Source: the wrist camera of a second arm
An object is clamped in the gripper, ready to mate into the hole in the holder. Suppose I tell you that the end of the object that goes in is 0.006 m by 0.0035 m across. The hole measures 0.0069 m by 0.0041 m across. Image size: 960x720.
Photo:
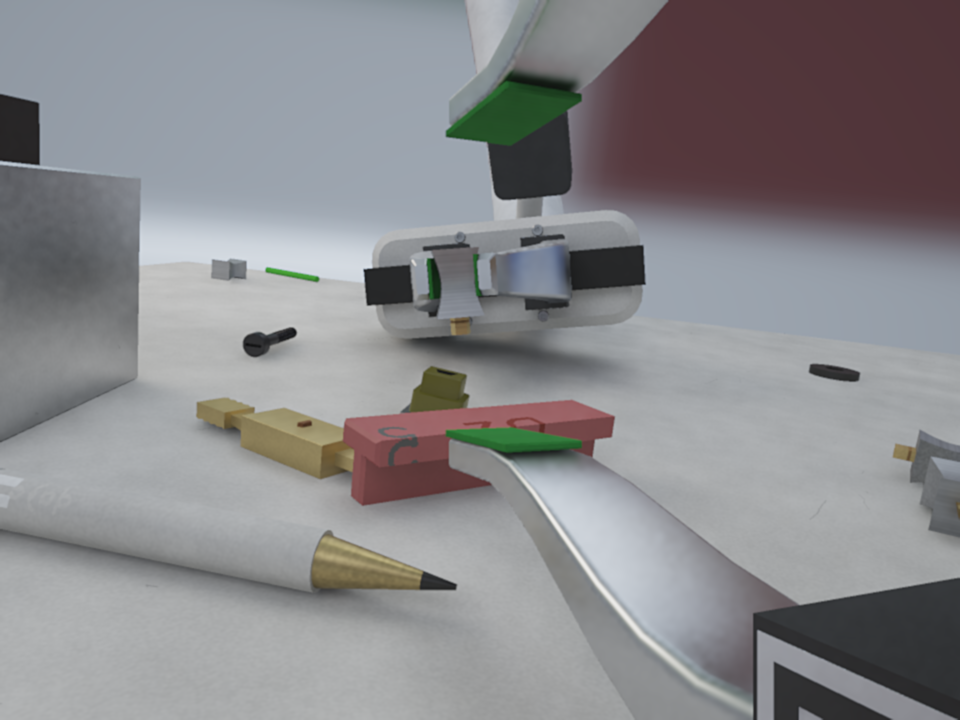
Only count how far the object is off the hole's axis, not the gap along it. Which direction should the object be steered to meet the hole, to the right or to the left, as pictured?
It should be steered to the left.
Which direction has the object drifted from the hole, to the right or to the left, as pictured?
It has drifted to the right.
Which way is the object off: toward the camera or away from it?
Away from the camera, 3 mm.
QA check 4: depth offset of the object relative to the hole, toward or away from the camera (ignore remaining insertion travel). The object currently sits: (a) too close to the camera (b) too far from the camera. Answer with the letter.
b
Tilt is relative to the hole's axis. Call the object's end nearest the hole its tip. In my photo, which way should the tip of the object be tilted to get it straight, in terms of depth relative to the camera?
Away from the camera
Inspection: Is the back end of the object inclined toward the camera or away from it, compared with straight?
The back end is inclined 7° away from the camera.
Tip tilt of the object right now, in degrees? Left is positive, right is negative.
-16°
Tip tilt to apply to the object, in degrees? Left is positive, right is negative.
+16°
